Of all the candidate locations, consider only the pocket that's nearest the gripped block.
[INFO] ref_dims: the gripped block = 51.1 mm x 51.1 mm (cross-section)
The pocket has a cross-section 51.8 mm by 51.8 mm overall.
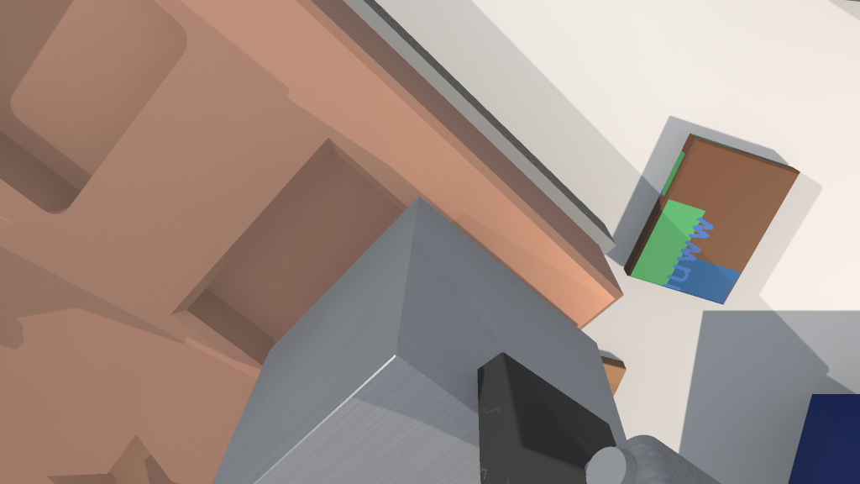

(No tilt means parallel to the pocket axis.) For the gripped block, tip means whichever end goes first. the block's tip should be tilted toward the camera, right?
no
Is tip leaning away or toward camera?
toward
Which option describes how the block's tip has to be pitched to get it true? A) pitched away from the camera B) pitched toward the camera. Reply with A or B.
A
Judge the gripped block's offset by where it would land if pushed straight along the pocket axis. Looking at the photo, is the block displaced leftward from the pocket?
No
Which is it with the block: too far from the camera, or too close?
Too far from the camera, 3.2 mm.
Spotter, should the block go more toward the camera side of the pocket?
Yes
